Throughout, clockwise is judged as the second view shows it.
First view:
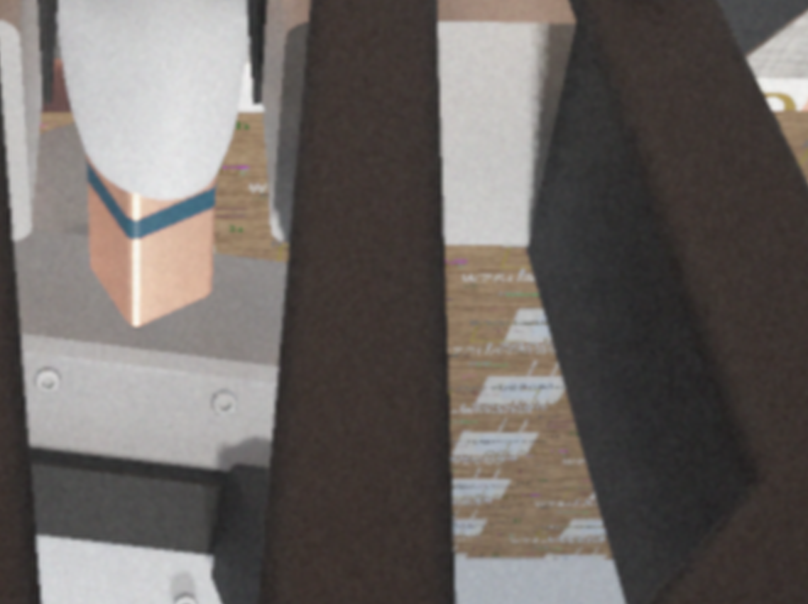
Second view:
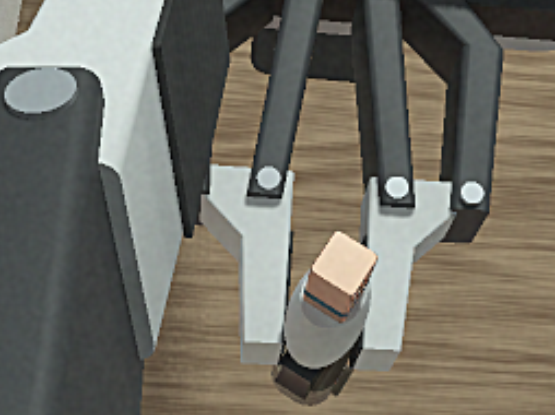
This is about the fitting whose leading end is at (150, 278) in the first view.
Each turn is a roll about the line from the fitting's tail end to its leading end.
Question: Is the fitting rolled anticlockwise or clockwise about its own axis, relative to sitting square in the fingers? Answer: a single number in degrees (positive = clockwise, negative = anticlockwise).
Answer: 29
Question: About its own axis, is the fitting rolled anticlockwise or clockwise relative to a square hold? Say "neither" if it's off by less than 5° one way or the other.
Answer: clockwise
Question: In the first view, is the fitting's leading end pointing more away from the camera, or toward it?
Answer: away
